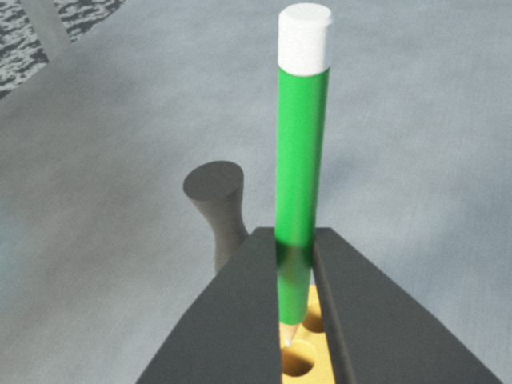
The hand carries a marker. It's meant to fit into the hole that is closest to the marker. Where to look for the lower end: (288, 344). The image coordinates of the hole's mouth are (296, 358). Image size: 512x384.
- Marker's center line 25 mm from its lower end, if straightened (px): (277, 303)
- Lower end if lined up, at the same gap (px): (293, 349)
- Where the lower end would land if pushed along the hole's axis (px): (290, 353)
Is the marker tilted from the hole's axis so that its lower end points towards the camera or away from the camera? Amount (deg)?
2° away
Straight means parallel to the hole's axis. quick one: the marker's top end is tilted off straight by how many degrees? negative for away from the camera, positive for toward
+2°
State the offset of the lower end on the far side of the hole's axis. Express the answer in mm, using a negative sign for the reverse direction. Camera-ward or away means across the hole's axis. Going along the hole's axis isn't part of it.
+2
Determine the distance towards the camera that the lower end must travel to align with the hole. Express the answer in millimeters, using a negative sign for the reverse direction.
+2
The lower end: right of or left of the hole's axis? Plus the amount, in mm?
2 mm left
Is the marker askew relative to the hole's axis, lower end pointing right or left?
Left
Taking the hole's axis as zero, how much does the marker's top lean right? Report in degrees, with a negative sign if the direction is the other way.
+10
